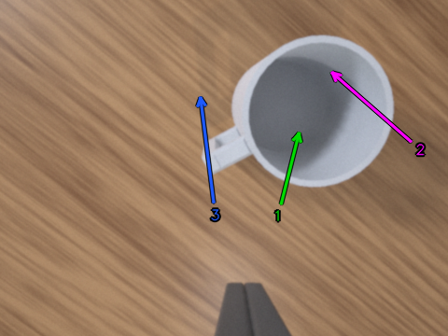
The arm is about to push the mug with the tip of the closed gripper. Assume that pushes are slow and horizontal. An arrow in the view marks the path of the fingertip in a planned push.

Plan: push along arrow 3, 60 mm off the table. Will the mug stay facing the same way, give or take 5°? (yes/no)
no
